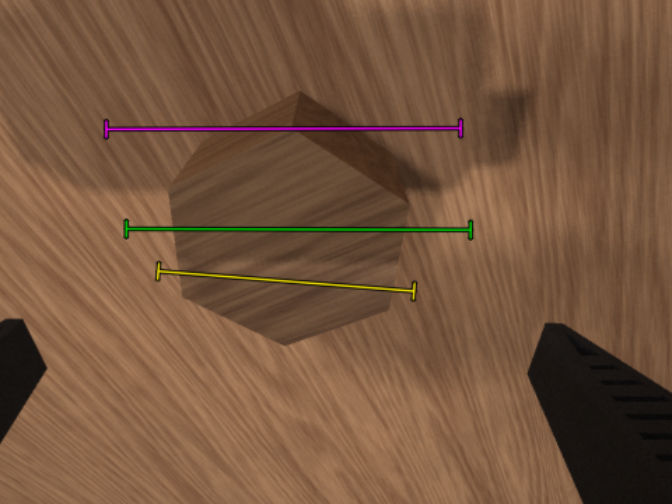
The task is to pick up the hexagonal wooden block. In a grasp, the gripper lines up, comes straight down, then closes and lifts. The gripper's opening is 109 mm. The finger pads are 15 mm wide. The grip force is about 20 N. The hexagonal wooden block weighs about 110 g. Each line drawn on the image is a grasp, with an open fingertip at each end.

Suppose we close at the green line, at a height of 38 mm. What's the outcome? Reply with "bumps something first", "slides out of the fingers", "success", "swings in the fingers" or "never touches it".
success
